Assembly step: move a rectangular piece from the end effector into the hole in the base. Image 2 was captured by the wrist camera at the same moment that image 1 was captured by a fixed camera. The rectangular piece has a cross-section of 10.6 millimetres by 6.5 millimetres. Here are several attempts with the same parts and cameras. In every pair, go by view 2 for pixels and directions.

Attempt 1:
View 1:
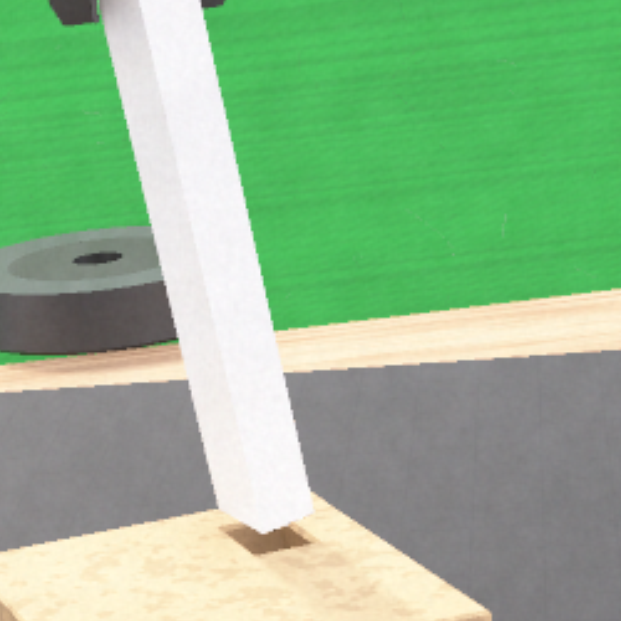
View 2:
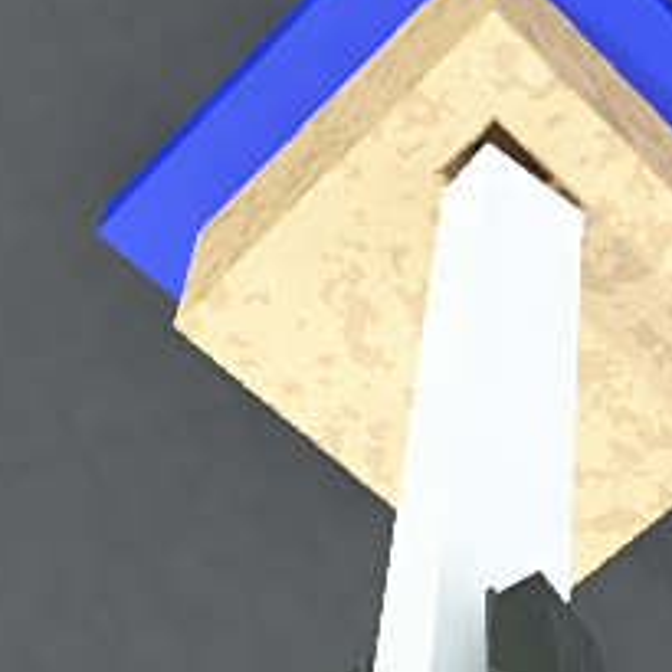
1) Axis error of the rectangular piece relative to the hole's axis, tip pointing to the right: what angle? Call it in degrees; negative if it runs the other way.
+5
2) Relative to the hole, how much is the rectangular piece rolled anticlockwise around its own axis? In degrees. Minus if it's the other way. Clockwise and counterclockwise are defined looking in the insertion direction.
+7
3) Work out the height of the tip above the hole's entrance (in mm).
2.5

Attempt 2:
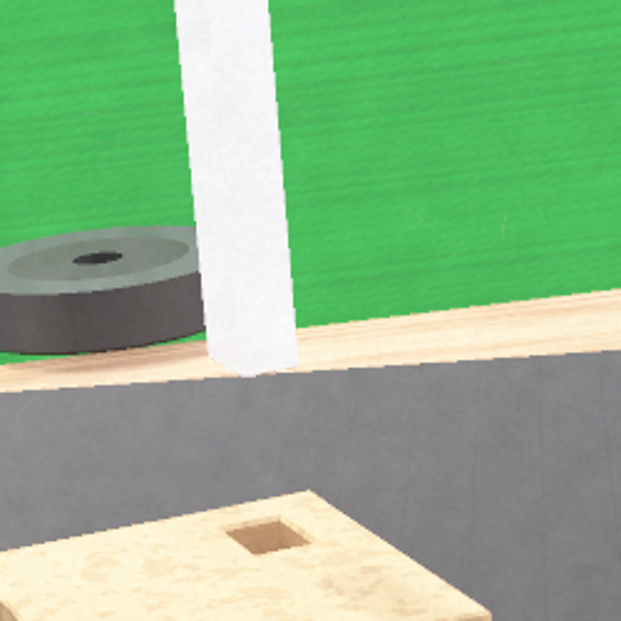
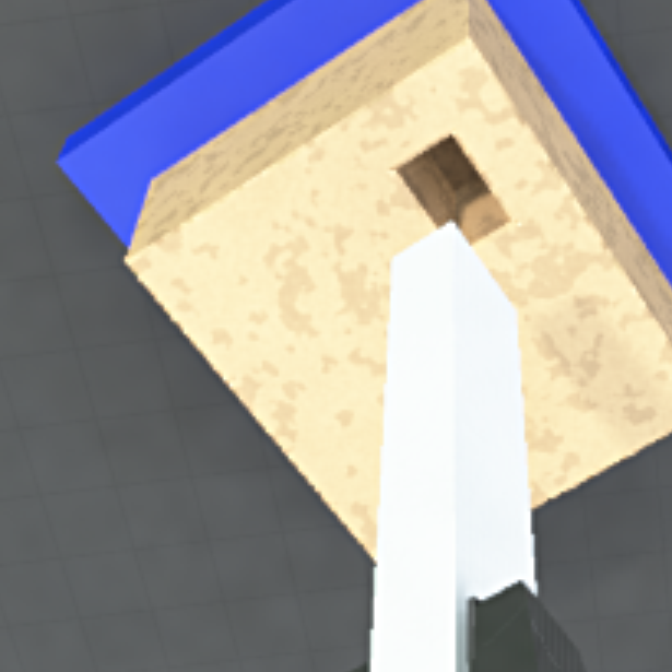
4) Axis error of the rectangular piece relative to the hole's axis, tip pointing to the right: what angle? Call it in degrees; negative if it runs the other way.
0
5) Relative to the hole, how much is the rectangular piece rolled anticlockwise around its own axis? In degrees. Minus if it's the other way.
0
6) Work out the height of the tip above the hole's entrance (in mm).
19.7
